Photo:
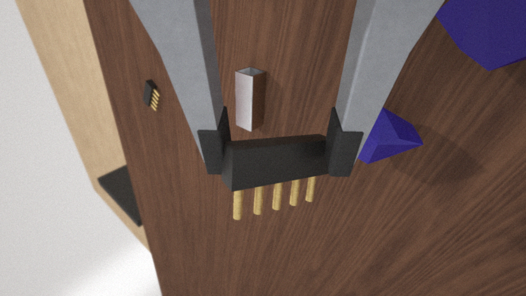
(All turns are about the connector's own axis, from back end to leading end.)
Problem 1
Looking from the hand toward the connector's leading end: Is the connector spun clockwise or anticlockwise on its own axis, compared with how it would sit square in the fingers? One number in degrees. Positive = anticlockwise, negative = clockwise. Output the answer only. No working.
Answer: 31
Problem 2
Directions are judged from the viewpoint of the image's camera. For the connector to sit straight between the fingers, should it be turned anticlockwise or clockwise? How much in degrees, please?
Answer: Clockwise, 31°
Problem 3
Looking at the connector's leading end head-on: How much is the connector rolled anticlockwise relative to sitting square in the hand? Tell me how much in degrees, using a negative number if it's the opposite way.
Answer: -31
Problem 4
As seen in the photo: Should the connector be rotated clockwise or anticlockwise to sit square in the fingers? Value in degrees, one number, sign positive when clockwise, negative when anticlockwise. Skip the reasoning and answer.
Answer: 31
